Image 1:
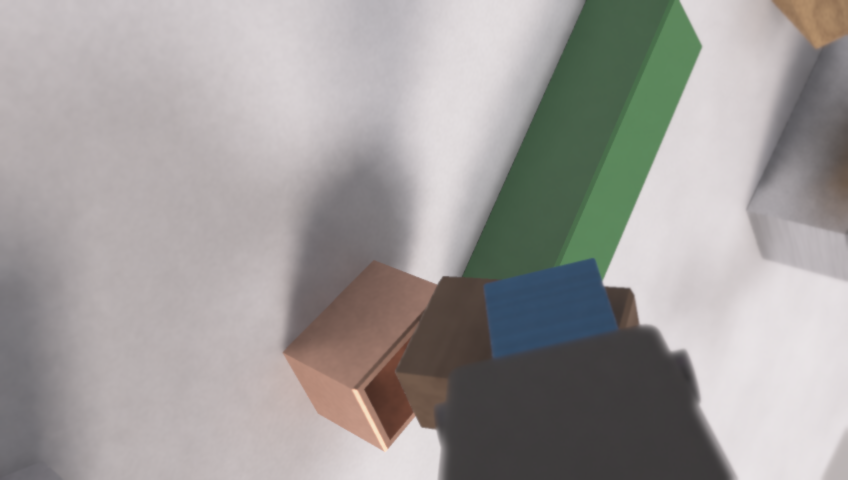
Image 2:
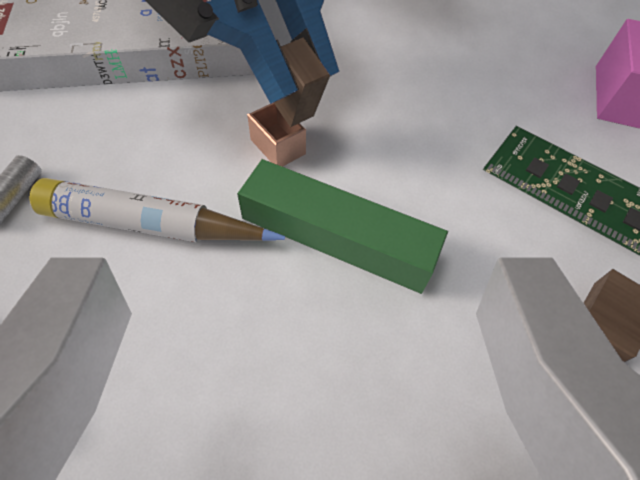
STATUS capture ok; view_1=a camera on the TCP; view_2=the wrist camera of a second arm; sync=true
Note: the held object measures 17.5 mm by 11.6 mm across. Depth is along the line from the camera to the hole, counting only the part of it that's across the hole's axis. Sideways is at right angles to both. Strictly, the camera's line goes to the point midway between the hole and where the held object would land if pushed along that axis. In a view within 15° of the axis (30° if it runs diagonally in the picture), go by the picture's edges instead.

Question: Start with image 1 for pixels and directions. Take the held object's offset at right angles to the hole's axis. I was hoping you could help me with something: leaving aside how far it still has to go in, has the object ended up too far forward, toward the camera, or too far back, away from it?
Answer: forward
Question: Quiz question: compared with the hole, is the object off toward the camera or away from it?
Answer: Toward it
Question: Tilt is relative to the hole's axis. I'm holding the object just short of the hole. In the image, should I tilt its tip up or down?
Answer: Up
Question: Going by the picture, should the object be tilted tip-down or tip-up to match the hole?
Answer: tip-up
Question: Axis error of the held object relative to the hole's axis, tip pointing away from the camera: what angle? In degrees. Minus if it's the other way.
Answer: -8
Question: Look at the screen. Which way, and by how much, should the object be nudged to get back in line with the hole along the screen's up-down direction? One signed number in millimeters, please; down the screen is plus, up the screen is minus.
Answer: +3.3 mm
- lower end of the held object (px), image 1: (428, 349)
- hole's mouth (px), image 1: (416, 370)
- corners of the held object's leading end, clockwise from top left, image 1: (438, 281), (457, 331), (417, 420), (394, 371)
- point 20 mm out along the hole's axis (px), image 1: (528, 423)
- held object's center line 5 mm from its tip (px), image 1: (461, 353)
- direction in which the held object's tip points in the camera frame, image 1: [-0.90, -0.04, 0.44]
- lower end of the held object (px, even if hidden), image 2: (290, 105)
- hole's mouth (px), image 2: (276, 121)
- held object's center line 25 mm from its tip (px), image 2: (302, 65)
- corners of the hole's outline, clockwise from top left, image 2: (251, 114), (276, 102), (301, 128), (276, 140)
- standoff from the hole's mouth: 4.7 mm
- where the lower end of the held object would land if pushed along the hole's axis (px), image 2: (290, 114)
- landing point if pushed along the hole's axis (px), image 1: (403, 338)
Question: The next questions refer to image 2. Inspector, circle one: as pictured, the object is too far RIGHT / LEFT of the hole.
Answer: Right
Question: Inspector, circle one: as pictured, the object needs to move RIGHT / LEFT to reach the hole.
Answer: Left
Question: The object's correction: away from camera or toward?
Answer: Toward the camera.
